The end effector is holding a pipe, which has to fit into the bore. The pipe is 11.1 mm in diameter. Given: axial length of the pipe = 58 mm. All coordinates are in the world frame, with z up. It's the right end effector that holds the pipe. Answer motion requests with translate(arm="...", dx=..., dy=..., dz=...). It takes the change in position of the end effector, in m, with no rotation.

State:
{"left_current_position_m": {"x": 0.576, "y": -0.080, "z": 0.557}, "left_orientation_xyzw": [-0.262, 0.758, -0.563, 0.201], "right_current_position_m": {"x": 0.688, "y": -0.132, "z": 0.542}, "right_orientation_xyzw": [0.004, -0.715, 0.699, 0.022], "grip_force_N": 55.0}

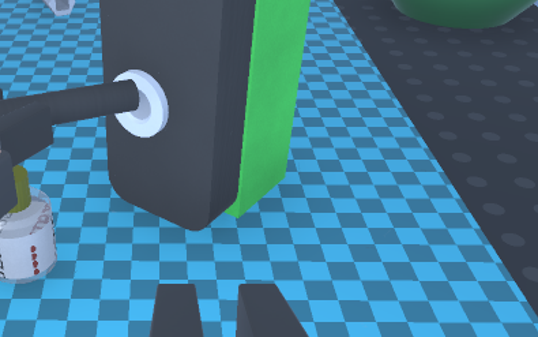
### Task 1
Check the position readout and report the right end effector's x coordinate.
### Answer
0.688
